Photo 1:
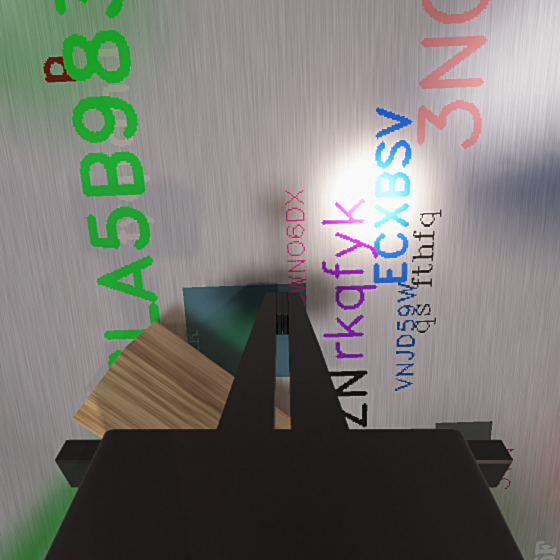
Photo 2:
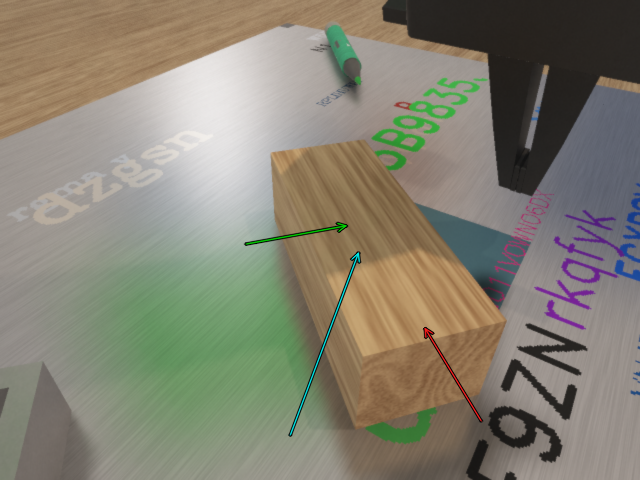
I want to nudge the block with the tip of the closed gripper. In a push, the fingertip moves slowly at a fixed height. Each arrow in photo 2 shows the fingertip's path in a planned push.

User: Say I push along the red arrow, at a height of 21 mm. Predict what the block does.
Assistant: It slides along with almost no turn.
